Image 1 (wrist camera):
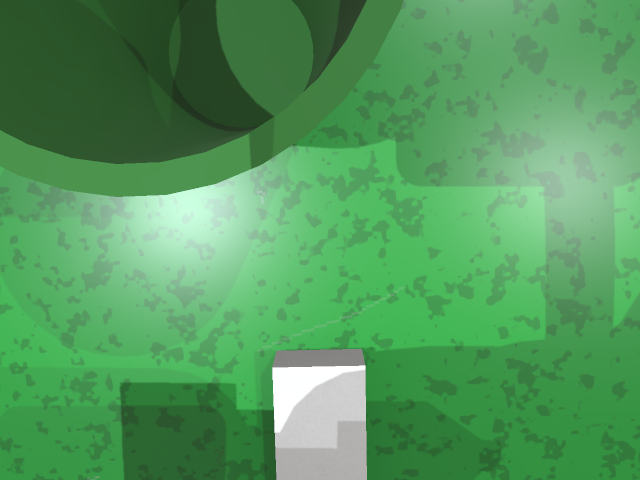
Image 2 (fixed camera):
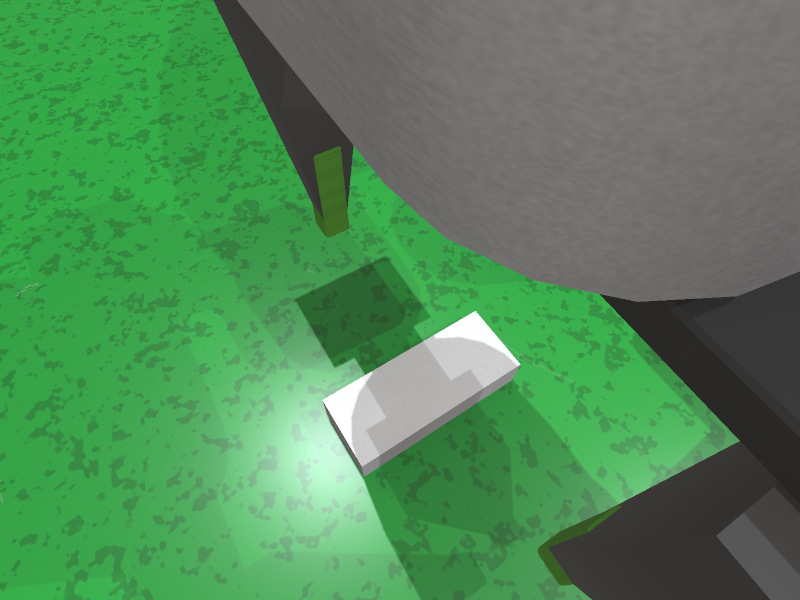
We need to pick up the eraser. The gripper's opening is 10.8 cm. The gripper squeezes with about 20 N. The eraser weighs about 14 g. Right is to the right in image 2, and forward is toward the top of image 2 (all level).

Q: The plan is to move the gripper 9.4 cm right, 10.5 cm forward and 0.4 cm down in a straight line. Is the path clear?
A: Yes.
